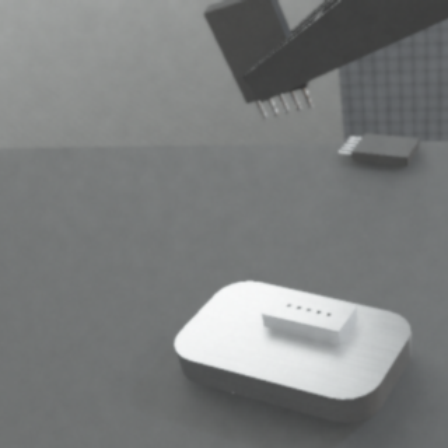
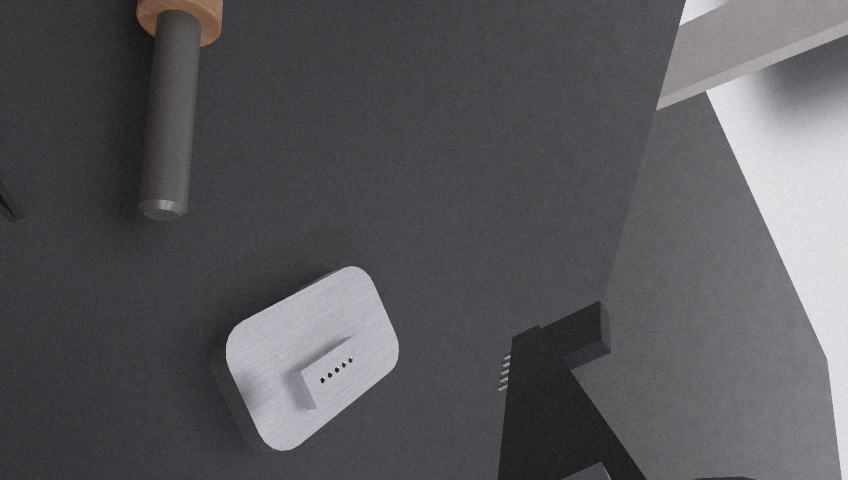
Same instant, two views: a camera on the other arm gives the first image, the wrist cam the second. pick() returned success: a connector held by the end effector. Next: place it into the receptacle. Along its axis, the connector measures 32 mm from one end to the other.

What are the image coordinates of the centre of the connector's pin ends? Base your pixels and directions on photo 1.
(287, 112)
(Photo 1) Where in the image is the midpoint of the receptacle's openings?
(308, 309)
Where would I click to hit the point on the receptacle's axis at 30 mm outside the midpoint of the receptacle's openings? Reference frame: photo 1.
(298, 226)
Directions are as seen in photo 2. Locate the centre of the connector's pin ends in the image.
(501, 372)
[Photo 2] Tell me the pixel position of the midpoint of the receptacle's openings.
(337, 369)
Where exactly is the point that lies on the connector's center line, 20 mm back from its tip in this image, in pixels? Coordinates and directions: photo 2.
(563, 344)
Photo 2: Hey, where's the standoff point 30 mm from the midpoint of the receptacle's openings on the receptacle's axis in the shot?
(401, 358)
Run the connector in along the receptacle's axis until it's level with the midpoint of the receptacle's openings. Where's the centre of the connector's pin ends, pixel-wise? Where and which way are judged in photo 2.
(361, 392)
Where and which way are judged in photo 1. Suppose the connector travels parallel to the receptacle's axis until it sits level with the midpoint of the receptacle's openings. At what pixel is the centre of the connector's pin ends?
(309, 286)
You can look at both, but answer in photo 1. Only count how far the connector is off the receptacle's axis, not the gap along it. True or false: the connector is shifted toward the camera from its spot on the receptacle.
False
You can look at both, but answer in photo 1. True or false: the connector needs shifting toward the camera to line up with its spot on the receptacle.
True
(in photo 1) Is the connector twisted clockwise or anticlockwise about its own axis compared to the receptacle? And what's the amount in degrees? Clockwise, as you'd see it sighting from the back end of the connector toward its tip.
14 deg anticlockwise
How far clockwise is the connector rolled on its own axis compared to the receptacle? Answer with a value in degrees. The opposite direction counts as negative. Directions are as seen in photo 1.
-14
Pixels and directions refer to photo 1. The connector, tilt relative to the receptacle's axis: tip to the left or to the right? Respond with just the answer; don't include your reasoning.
Right
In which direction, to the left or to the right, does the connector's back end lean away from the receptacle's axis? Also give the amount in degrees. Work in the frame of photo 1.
16 deg left
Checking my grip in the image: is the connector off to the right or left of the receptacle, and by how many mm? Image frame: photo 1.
Right, 1 mm
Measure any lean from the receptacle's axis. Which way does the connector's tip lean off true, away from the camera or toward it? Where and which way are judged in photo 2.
Toward
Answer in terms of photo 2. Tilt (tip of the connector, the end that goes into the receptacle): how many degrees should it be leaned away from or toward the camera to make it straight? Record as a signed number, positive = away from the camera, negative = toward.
9°
